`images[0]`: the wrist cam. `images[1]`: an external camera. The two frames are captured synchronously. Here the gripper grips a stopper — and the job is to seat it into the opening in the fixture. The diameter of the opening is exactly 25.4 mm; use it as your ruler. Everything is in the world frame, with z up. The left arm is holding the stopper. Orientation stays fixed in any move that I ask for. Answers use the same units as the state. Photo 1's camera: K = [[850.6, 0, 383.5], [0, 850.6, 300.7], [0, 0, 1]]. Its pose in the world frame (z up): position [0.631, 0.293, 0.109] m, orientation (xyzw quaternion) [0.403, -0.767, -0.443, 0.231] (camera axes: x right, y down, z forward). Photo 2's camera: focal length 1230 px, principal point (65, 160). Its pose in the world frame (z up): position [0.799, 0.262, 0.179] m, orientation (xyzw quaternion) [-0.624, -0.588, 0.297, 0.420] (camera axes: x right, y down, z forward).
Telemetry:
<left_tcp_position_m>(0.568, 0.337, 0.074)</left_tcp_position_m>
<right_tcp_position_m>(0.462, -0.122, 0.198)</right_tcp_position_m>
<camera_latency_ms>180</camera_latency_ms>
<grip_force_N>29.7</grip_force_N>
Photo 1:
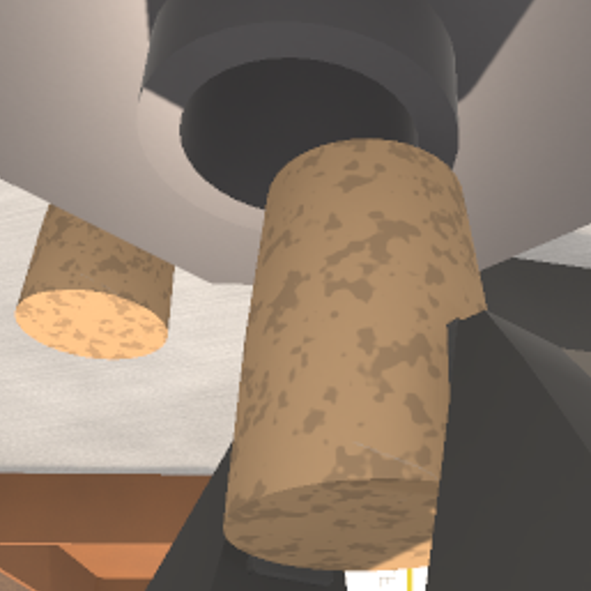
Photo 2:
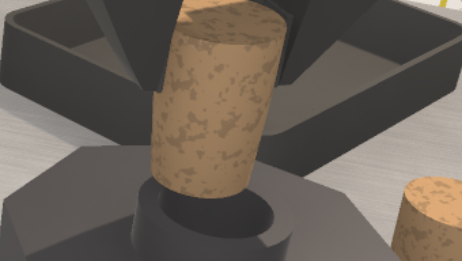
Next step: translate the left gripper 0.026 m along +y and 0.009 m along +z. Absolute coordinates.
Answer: (0.568, 0.363, 0.083)
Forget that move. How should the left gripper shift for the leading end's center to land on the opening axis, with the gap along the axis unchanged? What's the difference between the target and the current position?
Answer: (0.009, 0.002, 0.000)
